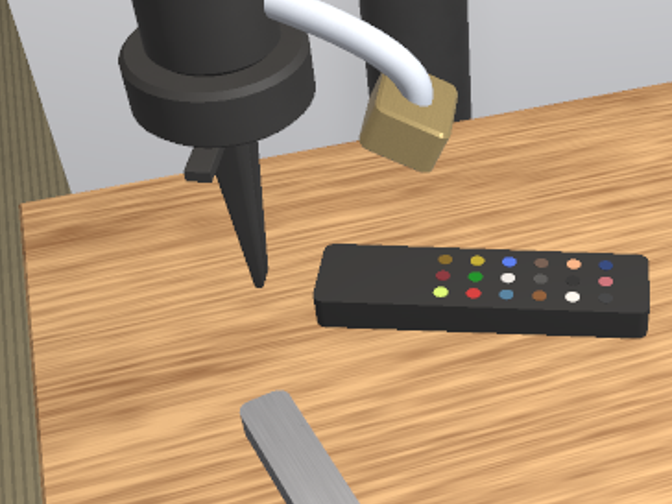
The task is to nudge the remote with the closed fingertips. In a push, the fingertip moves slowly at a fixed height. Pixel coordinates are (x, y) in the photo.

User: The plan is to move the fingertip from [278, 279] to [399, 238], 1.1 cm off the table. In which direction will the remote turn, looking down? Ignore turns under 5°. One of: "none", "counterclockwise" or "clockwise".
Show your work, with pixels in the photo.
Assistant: In the photo, it goes mostly right.
The center of mass is at [483, 290].
The push's line passes above the center of mass.
Pushing right, above the center of mass, turns it clockwise.
Answer: clockwise
